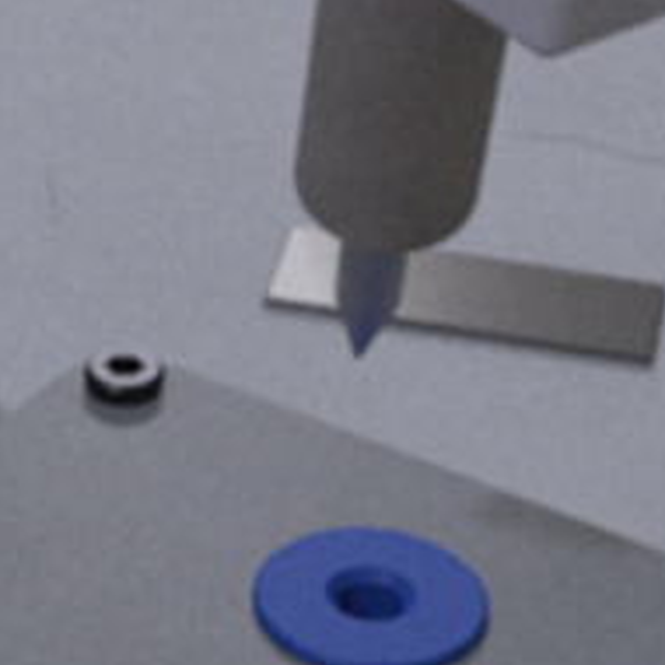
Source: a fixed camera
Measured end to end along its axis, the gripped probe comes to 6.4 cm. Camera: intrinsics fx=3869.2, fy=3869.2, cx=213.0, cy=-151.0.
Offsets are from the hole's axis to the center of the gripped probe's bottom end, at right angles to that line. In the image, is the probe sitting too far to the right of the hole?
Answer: No

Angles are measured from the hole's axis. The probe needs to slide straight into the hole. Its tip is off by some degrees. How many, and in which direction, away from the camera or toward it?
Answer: 21 degrees, away from the camera.

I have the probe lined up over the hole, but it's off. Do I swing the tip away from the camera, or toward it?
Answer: Toward the camera.

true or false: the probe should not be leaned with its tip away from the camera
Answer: true

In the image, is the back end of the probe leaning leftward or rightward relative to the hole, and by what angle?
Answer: Rightward, 3°

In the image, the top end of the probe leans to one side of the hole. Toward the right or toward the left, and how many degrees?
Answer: Toward the right, 3°
